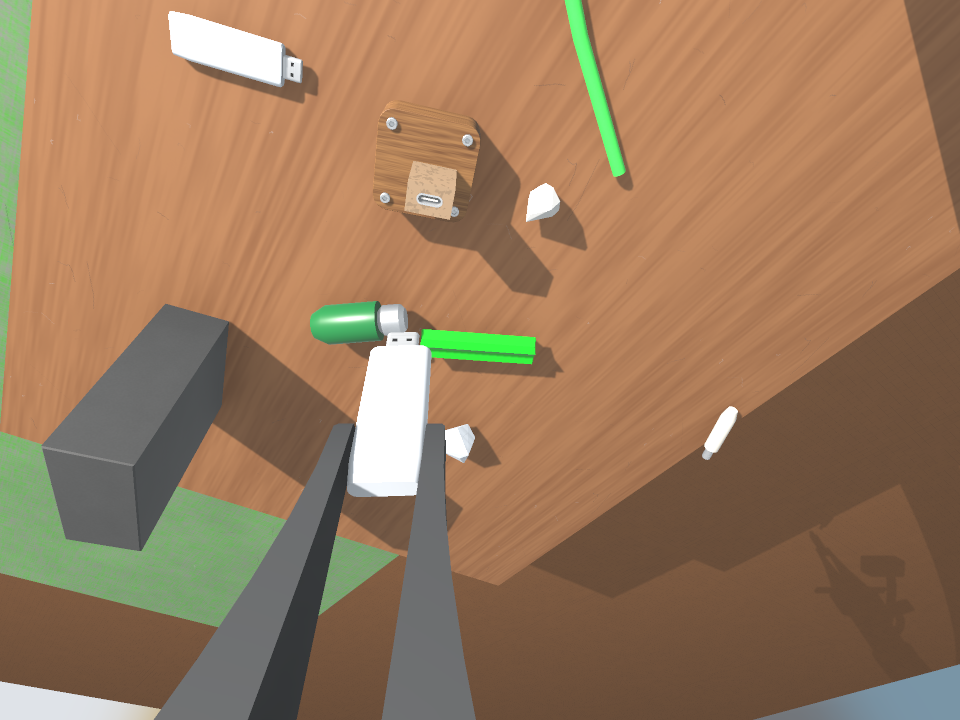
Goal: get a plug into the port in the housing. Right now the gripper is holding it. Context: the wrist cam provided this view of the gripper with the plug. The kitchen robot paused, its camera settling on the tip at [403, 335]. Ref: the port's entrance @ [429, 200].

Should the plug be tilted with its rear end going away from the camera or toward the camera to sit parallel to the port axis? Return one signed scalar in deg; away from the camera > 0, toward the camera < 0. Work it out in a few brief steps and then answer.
If it were straight, the plug would be seen about 38° from end-on
It's seen about 40° from end-on
Its rear end leans 40 - 38 = 2° away from the camera, so its tip points toward the camera
=> -2

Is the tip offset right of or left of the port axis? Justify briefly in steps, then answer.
Tip at [403, 335], port at [429, 200]
Gap along the axis ≈ 82.5 mm
Pushed straight in, it lands at [425, 209]
Its miss has a component of 2.1 px left
Scale that way ≈ 2.59 px/mm
Offset = 2.1 / 2.59 = 0.8 mm
=> Left

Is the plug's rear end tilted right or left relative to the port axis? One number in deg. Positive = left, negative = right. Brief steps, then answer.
Tip at [403, 335]
30 mm back along its center line: [392, 423]
If it were straight, that would be at [388, 418]
The difference has a component of 4.2 px right
At about 4.67 px/mm, that's 4.2 / 4.67 = 0.9 mm
Its rear end leans asin(0.9 / 30) = 2° that way, so its tip points left
=> -2

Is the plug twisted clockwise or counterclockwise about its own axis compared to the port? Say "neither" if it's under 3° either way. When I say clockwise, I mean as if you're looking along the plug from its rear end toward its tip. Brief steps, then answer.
Across its tip, its midline runs from [388, 335] to [419, 335]
Matched to the port, that would run from [387, 333] to [419, 337]
So it's rolled about 12° counterclockwise
=> Counterclockwise

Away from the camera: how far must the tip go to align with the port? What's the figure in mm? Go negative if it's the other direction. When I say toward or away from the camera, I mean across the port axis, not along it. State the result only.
-3.8

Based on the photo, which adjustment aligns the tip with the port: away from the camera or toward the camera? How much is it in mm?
Toward, 3.8 mm

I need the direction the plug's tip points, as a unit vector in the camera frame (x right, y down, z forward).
[-0.03, -0.67, 0.74]

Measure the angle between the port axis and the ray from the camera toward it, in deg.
22°

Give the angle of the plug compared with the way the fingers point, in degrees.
5°
